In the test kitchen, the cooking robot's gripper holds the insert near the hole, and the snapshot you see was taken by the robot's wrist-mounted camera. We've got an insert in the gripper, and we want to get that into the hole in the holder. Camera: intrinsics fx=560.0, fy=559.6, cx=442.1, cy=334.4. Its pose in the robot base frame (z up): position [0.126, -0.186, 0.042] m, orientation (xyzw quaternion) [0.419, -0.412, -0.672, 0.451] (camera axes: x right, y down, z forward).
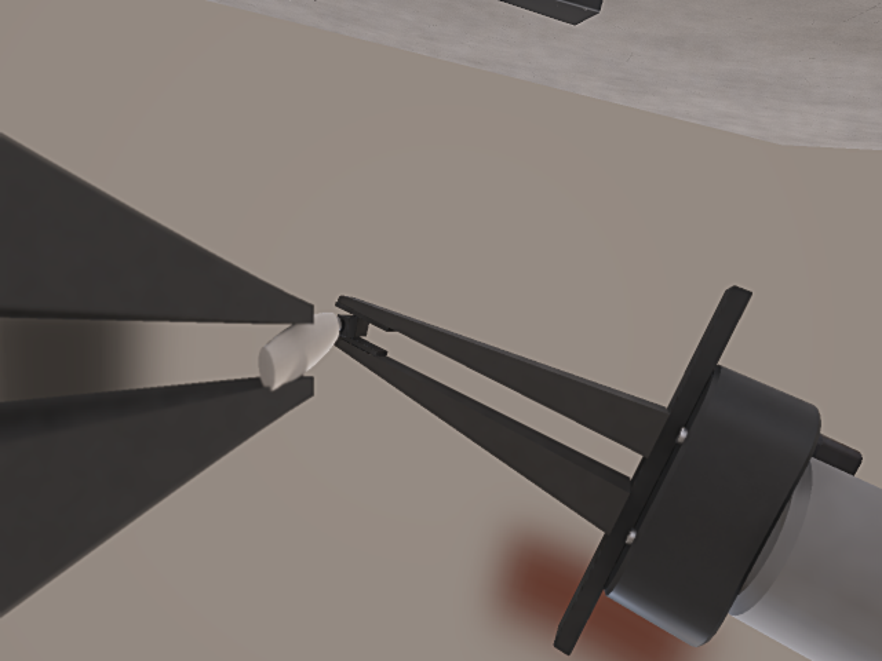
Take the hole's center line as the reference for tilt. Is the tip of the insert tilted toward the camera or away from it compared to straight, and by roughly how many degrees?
Away from the camera, 12°
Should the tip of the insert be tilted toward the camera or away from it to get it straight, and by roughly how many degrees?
Toward the camera, 12°
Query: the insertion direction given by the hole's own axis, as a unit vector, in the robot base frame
[-0.97, 0.00, 0.26]
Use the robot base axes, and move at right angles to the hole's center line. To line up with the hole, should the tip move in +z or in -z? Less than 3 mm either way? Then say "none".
none
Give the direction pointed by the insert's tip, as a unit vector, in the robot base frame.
[-0.95, 0.23, 0.20]
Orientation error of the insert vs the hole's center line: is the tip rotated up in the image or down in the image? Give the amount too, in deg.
6 degrees up
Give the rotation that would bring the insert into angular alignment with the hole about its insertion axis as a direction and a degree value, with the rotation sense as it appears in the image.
clockwise 18 deg
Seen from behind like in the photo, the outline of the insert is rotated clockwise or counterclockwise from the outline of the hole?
counterclockwise
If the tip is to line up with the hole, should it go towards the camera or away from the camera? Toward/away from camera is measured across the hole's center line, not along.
away
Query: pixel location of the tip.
(337, 323)
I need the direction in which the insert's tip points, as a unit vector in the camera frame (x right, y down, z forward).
[-0.02, -0.12, 0.99]
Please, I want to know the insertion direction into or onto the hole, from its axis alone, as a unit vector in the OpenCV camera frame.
[0.19, -0.01, 0.98]
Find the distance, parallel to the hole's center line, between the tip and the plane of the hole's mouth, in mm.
17.3 mm
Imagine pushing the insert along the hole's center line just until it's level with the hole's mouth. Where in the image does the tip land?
(355, 323)
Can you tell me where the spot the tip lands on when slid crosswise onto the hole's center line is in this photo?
(322, 325)
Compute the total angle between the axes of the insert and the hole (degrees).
14
